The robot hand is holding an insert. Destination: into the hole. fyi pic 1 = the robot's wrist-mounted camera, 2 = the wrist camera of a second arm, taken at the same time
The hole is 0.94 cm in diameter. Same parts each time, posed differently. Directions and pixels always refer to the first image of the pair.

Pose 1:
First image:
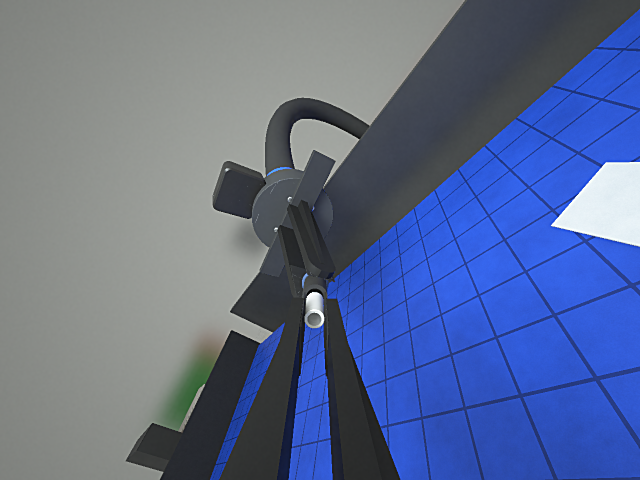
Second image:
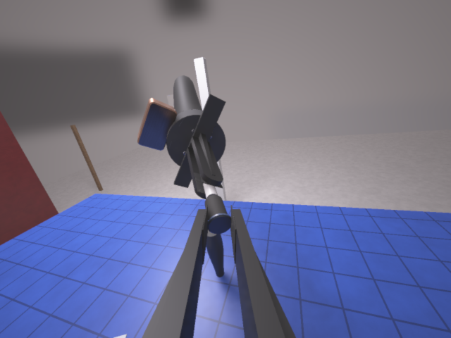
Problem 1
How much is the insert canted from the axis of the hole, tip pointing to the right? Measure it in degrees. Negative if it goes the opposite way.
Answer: 0
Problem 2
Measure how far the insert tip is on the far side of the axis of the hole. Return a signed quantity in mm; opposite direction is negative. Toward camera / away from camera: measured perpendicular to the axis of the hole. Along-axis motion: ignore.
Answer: 0.1
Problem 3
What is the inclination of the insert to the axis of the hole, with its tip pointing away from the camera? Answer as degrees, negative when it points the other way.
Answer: 0

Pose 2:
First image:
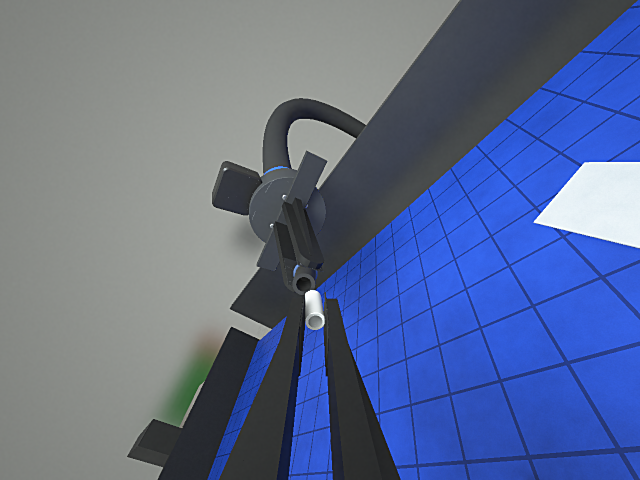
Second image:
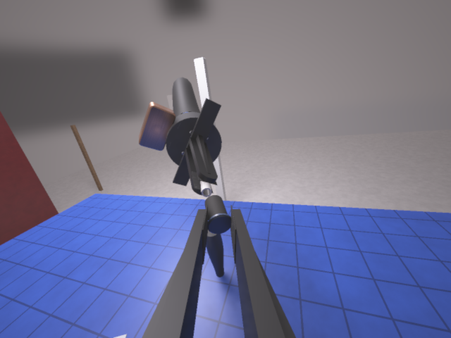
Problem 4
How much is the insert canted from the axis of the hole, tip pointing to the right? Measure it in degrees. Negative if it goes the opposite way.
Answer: -5
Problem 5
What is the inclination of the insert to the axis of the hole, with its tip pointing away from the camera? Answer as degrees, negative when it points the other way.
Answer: -6
